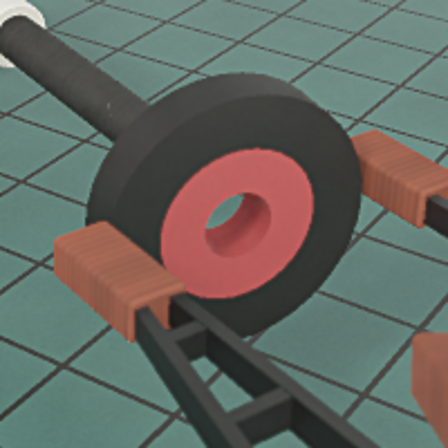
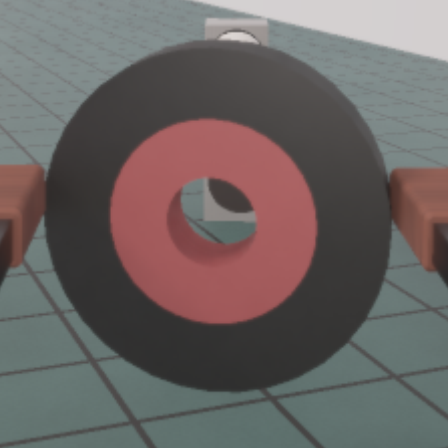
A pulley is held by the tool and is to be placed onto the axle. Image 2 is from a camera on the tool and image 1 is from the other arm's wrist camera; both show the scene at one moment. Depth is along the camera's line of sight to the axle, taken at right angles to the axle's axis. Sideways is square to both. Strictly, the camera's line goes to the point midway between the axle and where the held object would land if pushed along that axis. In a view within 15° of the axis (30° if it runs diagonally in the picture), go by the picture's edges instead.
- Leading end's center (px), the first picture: [212, 197]
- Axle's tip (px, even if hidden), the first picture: [187, 165]
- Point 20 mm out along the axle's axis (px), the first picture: [256, 217]
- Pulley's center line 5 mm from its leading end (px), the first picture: [225, 212]
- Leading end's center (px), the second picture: [222, 202]
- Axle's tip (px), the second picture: [240, 181]
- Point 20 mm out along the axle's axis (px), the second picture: [242, 221]
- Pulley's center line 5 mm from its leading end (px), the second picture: [216, 212]
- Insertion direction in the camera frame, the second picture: [0.07, -0.09, 0.99]
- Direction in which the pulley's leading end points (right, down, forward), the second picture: [0.22, -0.09, 0.97]
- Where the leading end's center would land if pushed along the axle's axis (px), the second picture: [223, 180]
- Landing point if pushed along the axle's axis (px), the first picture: [174, 168]

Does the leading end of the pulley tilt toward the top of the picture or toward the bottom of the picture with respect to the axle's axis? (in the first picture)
Up

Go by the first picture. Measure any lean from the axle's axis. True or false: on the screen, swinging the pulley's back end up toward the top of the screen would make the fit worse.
False

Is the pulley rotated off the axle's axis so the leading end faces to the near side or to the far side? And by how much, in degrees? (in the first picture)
6° to the far side

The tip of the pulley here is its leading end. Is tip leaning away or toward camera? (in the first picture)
away

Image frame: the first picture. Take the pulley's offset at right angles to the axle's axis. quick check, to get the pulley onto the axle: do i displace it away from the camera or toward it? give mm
away from the camera, 1.8 mm

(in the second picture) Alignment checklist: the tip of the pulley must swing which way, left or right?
left

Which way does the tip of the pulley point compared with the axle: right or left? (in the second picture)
Right

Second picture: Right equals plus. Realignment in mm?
2.5 mm
